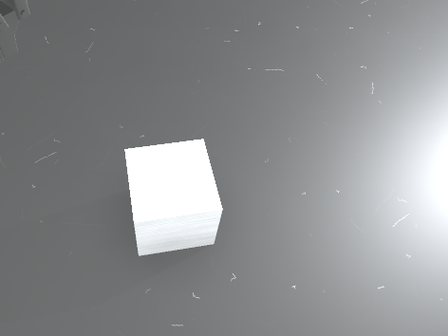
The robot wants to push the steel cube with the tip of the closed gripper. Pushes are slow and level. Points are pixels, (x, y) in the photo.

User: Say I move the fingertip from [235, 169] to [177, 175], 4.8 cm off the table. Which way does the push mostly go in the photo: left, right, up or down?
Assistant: left

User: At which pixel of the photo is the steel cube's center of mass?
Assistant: [170, 198]

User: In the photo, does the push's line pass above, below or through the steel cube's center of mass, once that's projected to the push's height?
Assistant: Above it

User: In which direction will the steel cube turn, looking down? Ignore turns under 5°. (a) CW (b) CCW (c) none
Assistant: b
